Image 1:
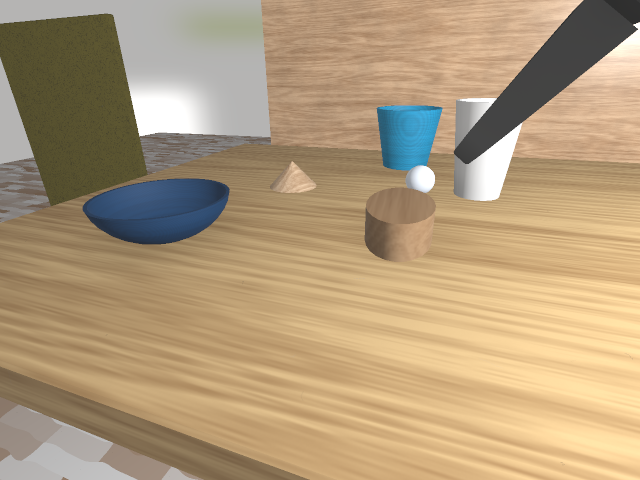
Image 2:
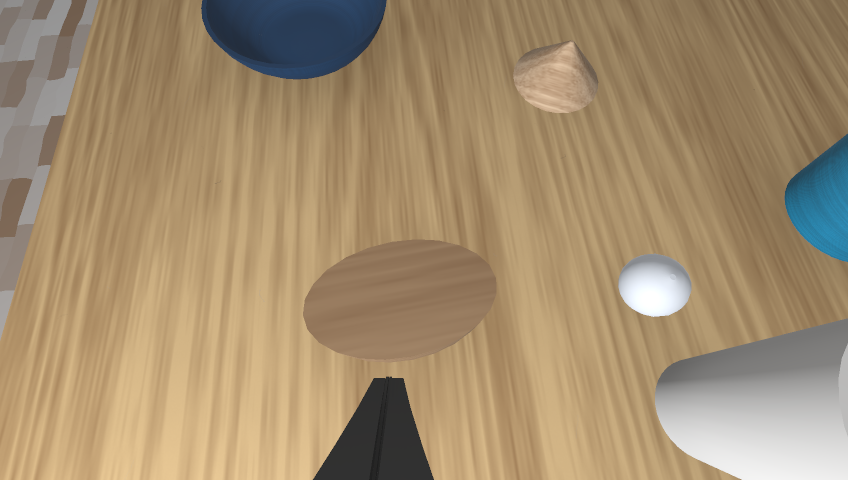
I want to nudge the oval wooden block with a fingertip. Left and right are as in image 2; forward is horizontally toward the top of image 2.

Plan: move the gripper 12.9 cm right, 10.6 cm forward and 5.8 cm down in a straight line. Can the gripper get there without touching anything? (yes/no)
no
